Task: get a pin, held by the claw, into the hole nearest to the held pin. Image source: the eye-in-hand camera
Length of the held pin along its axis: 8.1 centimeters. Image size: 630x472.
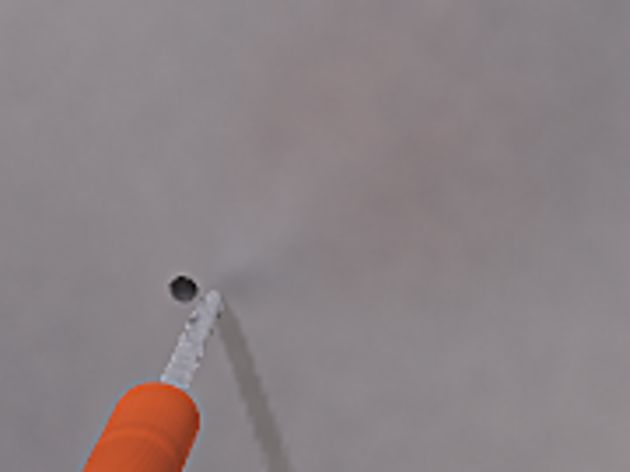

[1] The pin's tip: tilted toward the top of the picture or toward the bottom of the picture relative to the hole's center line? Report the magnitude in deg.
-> up, 1 deg
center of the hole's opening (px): (183,289)
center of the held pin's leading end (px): (216,292)
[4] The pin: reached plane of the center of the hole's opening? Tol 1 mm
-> yes
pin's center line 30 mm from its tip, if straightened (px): (111,418)
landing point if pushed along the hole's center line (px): (216,291)
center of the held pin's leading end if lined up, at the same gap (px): (183,290)
